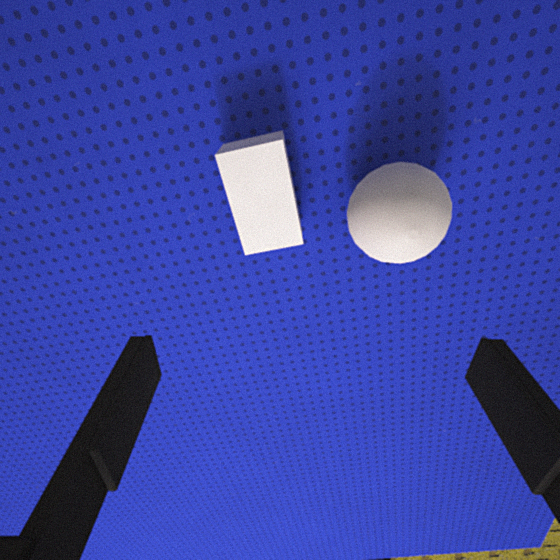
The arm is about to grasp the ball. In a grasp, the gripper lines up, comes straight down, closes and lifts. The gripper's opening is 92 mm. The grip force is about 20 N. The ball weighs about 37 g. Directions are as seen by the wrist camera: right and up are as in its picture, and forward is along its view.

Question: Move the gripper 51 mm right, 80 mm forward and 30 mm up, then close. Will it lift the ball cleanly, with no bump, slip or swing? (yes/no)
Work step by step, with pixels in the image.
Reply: Open fingertips: (307, 264) and (482, 266)
Their height above the table: 31 mm
Way in: clear.
The fingers overlap it by 10 mm from their tips.
They meet a corner or a slope.
That's too steep for friction to hold.
Answer: no
